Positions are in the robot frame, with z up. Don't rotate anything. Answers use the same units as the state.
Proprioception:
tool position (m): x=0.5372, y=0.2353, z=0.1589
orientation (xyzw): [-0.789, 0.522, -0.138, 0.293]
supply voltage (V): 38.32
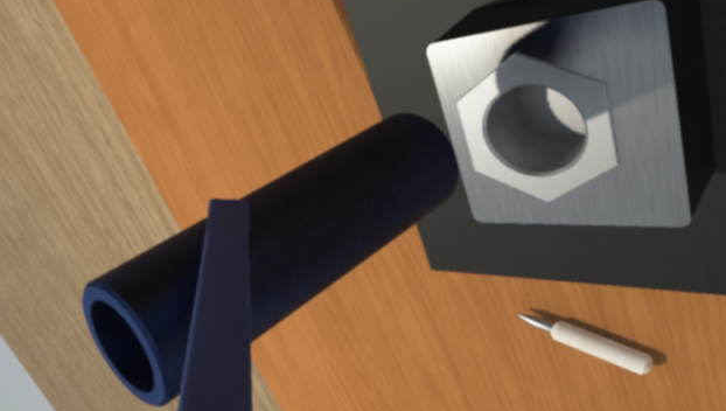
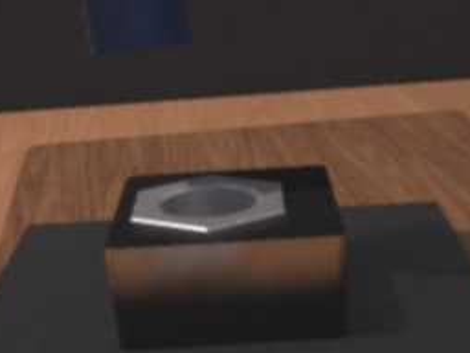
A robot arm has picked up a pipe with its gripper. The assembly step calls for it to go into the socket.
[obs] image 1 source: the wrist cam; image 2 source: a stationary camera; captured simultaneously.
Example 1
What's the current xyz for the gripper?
x=0.5372, y=0.2353, z=0.1589

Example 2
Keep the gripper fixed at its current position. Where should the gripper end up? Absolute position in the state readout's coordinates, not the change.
x=0.5372, y=0.2353, z=0.1589
